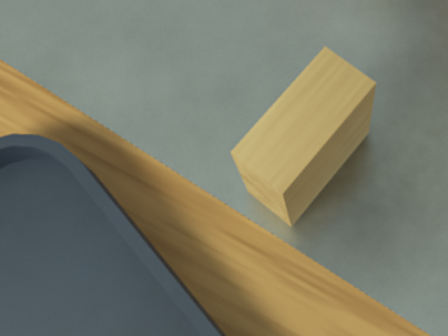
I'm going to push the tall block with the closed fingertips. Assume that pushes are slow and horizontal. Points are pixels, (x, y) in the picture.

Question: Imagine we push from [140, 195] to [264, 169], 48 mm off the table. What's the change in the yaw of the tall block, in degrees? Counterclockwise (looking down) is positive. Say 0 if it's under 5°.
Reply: 8
